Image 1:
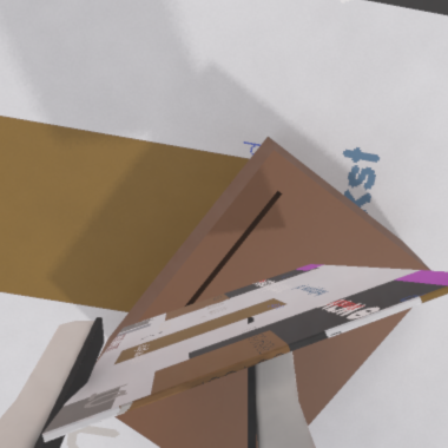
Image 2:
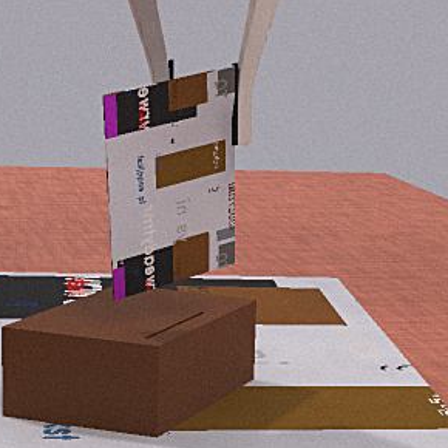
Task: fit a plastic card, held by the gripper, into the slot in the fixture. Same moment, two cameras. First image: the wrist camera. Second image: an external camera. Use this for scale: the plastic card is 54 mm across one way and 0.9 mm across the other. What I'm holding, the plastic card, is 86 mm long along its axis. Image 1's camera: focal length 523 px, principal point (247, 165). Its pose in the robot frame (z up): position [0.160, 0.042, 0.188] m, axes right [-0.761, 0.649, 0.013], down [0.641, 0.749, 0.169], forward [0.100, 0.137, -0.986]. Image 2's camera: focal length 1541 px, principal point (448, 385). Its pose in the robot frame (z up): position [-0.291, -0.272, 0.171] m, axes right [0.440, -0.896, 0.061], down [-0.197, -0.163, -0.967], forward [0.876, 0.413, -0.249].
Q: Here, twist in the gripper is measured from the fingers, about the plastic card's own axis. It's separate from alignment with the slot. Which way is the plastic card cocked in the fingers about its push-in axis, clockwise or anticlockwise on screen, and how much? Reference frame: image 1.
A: anticlockwise, 18°

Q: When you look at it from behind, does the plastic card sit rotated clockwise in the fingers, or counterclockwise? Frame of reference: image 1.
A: counterclockwise

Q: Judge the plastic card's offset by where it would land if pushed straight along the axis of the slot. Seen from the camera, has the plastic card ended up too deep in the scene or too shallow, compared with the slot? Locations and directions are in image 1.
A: Too deep

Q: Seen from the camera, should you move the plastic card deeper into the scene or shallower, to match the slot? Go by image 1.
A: Shallower

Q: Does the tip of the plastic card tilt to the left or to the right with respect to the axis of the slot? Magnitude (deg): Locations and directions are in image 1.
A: Left, 5°

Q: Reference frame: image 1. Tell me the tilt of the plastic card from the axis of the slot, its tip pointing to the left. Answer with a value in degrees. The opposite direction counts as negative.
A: 5

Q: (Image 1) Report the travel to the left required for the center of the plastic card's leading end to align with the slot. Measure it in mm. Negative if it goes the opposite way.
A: -0.2

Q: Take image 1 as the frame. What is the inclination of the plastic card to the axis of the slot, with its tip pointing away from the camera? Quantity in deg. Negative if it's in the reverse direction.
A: 20

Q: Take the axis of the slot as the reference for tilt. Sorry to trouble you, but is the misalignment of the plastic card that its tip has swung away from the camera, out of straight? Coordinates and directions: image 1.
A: Yes

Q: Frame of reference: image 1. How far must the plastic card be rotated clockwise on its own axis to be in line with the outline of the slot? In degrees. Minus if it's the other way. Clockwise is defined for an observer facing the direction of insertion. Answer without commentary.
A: -36

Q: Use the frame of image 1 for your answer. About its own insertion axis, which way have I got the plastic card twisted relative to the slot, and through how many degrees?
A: Clockwise, through 36 degrees.
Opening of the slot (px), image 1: (224, 261)
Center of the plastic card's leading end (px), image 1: (220, 296)
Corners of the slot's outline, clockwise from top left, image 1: (276, 191), (281, 195), (174, 328), (169, 324)
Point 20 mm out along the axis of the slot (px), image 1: (221, 287)
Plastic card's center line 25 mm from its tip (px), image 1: (229, 304)
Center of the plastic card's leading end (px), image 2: (175, 281)
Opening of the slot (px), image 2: (175, 324)
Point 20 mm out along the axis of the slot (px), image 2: (176, 275)
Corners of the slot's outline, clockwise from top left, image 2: (144, 338), (200, 312), (204, 312), (148, 338)
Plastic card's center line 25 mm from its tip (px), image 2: (174, 226)
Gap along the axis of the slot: 16.7 mm
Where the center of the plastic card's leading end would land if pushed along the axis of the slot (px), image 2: (174, 322)
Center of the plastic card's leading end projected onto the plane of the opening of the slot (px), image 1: (222, 273)

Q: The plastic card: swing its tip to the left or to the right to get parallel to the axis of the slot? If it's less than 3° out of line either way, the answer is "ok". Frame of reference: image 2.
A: ok

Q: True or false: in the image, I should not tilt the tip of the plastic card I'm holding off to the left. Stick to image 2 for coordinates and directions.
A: False
